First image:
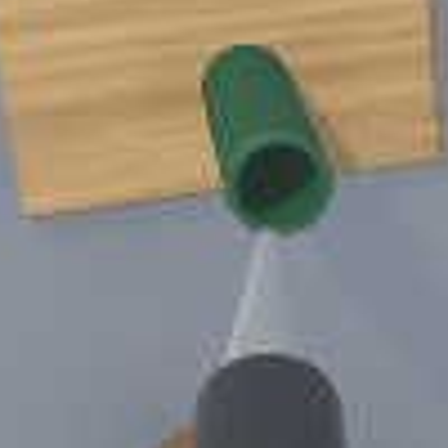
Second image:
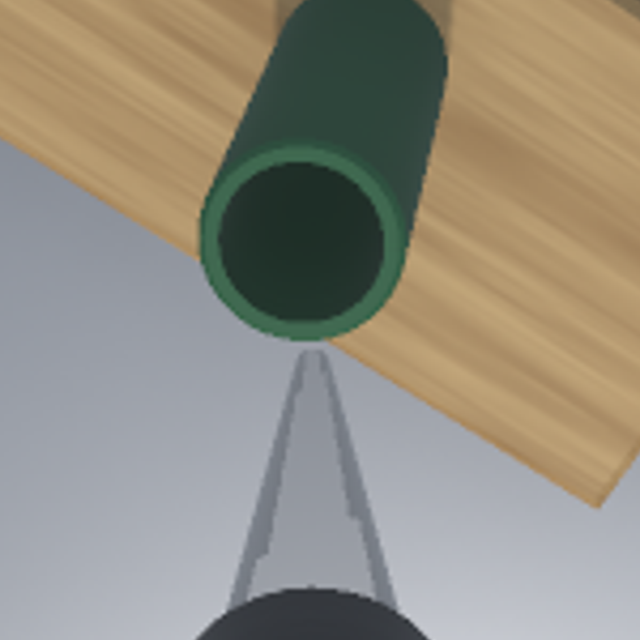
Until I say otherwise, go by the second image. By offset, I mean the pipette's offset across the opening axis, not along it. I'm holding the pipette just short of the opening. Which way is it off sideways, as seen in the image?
Right.

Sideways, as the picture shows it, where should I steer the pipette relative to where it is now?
Further left

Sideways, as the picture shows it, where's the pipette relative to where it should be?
Too far right

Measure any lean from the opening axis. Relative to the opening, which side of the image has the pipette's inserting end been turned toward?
Left

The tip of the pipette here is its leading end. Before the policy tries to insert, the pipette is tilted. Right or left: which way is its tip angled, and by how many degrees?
Left, 6.0 degrees

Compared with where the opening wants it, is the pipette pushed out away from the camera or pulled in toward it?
Pushed out
